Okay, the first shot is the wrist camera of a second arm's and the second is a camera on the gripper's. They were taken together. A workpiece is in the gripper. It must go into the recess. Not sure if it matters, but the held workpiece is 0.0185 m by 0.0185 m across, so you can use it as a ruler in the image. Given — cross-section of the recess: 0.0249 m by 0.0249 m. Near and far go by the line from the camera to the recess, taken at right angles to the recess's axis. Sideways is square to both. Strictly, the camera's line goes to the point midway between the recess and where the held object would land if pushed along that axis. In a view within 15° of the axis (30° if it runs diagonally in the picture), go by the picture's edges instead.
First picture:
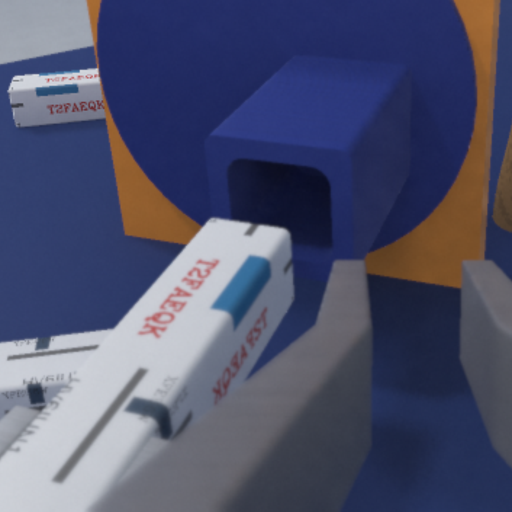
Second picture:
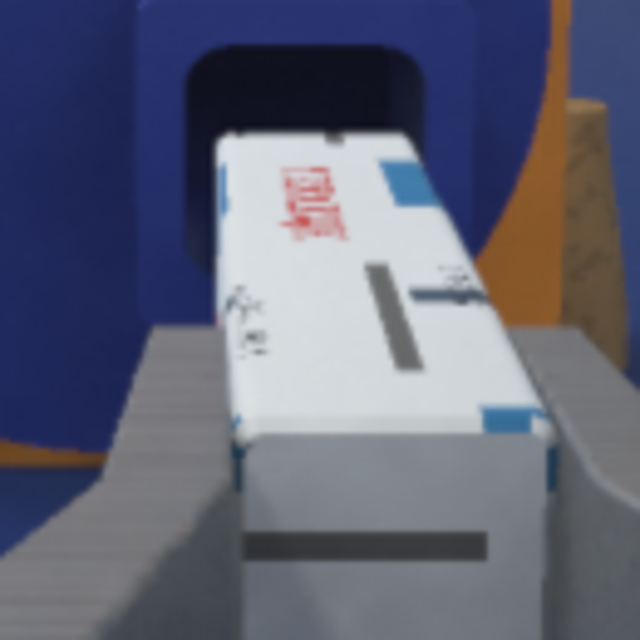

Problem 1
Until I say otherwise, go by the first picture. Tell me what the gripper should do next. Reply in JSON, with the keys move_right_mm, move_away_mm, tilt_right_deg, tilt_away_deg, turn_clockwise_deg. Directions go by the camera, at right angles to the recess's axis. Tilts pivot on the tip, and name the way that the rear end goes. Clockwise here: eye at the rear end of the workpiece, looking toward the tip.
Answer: {"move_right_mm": -1.5, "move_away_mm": -2.2, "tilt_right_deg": 0, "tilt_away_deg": 0, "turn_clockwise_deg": 0}

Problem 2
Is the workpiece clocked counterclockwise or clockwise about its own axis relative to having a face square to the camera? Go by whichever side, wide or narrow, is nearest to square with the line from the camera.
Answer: Counterclockwise
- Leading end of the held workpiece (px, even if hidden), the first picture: [252, 258]
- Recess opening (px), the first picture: [279, 211]
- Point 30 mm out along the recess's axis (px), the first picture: [224, 285]
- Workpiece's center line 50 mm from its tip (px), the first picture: [131, 425]
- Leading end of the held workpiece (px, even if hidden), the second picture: [313, 227]
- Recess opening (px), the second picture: [304, 164]
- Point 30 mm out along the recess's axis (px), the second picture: [322, 236]
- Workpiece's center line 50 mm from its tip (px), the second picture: [353, 403]
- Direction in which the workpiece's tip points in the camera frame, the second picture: [0.00, -0.19, 0.98]
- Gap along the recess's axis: 16.1 mm
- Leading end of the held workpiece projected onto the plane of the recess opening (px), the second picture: [304, 189]
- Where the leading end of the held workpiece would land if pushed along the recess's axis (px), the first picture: [280, 221]

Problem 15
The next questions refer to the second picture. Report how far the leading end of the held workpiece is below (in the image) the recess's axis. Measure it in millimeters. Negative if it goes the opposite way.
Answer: 2.6

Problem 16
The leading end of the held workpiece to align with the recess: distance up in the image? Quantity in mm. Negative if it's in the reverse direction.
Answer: 2.6
